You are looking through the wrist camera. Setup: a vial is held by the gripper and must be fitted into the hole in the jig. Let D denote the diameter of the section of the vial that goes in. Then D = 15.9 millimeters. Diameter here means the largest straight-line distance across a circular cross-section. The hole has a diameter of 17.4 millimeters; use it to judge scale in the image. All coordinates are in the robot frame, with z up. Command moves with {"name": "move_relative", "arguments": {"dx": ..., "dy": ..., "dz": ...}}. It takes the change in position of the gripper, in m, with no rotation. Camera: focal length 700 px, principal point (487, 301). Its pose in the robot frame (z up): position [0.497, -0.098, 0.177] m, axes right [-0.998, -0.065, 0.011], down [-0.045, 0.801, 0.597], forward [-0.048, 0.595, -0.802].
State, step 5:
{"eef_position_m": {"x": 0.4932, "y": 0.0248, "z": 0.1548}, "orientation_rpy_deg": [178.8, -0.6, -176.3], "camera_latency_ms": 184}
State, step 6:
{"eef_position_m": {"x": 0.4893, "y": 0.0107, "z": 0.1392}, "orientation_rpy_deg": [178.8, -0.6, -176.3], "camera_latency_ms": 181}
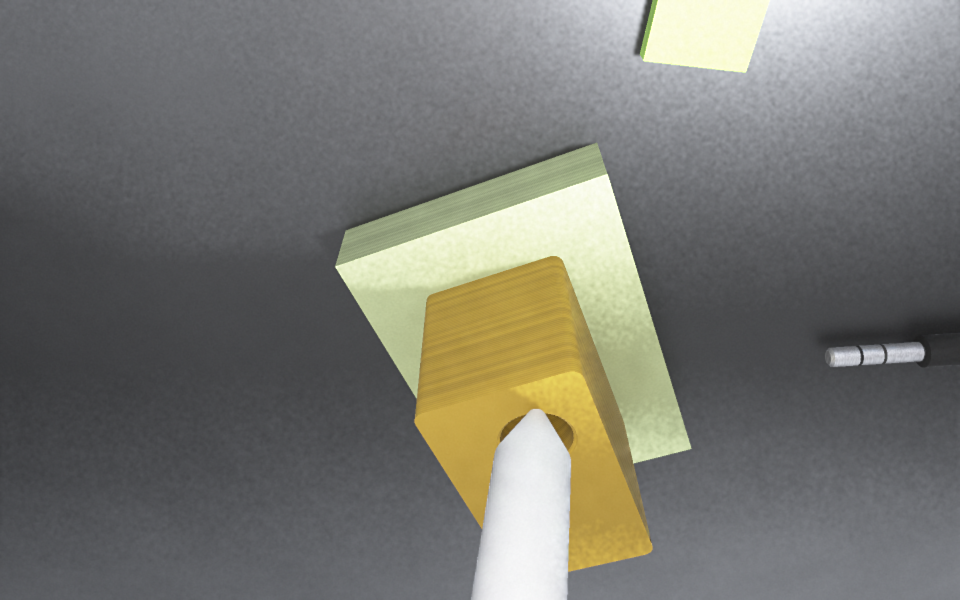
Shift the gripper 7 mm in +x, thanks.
{"name": "move_relative", "arguments": {"dx": 0.0070, "dy": 0.0000, "dz": 0.0000}}

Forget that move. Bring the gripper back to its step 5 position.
{"name": "move_relative", "arguments": {"dx": 0.0039, "dy": 0.0141, "dz": 0.0156}}
